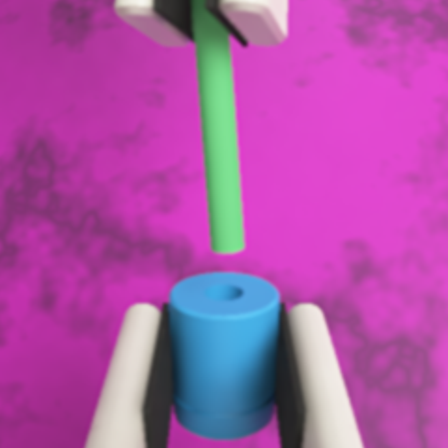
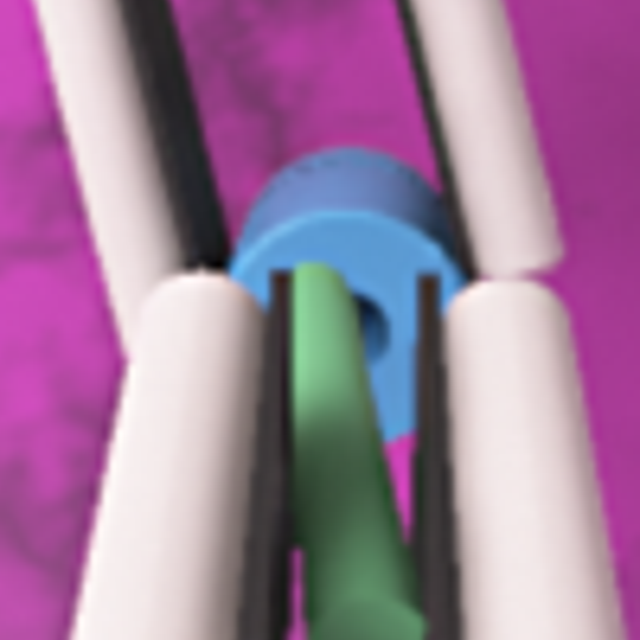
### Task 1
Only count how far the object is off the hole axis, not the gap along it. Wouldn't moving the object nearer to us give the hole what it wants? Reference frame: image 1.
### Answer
No
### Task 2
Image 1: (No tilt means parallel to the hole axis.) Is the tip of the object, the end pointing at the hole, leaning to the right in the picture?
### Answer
Yes
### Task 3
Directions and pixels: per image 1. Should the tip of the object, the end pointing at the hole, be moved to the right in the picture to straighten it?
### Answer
No
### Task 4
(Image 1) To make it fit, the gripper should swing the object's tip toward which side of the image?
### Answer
Left
